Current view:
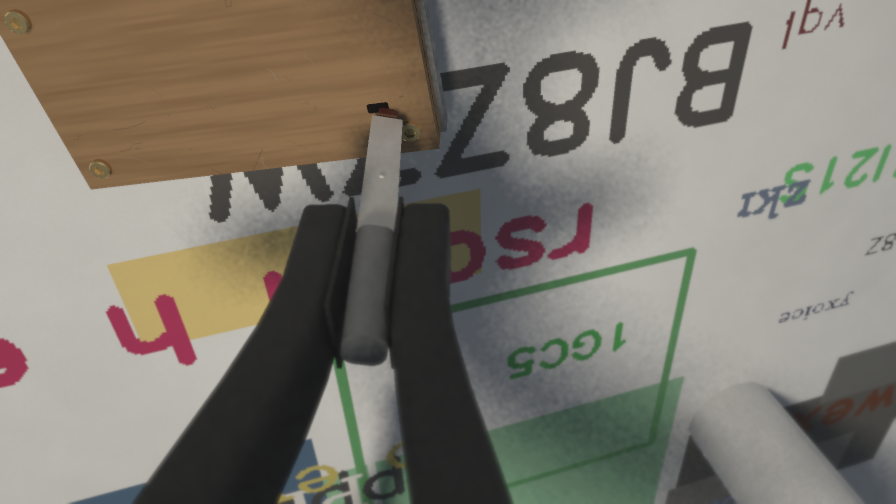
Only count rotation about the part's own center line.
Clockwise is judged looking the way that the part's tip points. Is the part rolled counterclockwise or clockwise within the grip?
Clockwise
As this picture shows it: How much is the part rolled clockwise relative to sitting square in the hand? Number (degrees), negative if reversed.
12.6
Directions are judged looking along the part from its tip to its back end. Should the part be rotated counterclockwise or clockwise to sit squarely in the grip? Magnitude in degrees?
Clockwise, 12.6°
